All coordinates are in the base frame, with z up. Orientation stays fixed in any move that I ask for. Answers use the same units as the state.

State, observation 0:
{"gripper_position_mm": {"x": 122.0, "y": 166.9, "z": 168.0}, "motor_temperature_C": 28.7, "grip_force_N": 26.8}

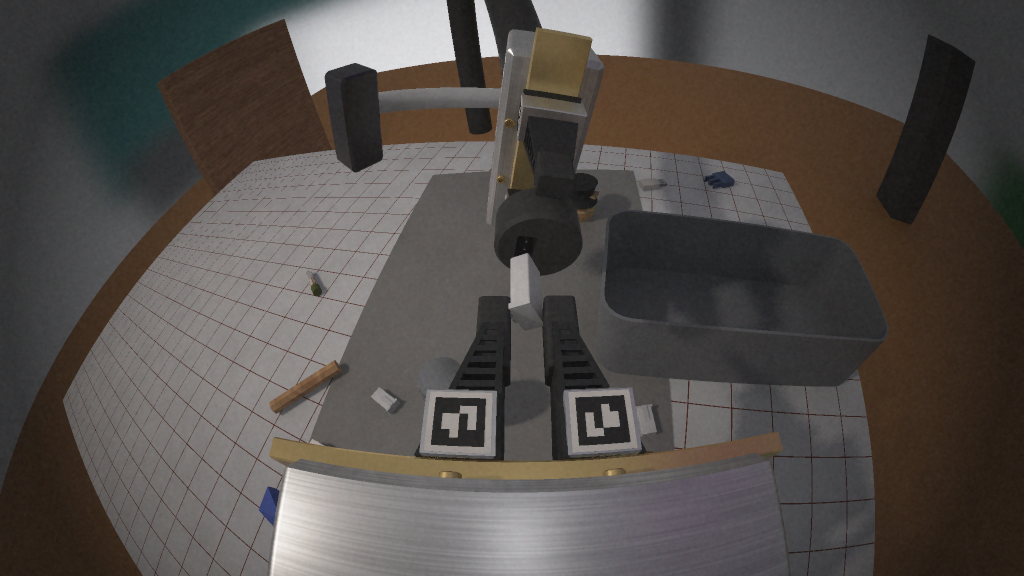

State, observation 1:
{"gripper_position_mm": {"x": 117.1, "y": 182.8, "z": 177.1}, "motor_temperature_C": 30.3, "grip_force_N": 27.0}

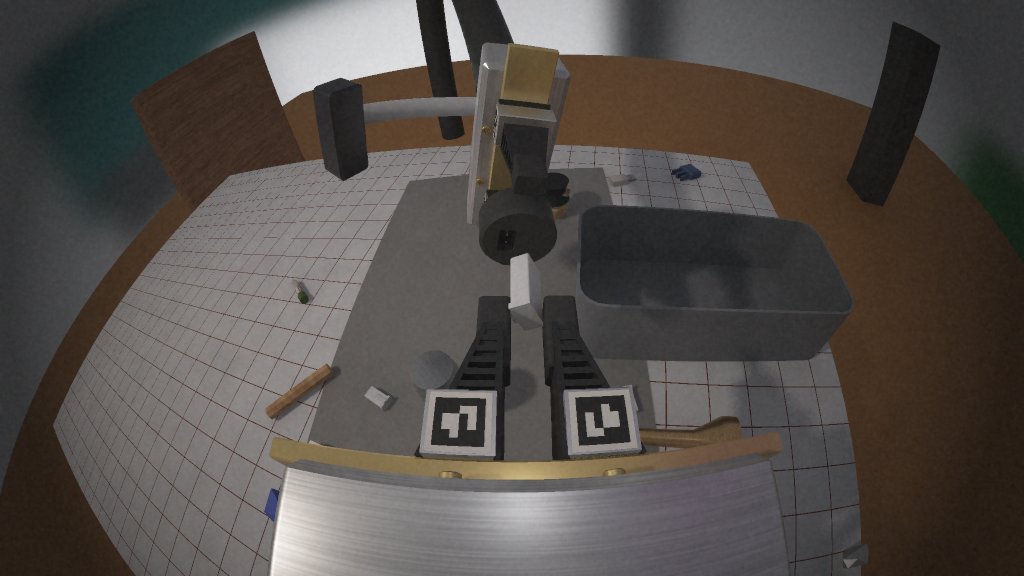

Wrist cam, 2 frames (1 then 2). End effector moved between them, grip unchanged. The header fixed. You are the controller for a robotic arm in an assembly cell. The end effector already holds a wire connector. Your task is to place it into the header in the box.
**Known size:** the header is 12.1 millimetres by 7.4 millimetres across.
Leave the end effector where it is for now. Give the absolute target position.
{"x": 117.1, "y": 182.8, "z": 177.1}
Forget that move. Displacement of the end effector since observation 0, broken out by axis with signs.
{"x": -4.9, "y": 15.9, "z": 9.1}
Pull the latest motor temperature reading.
30.3 C
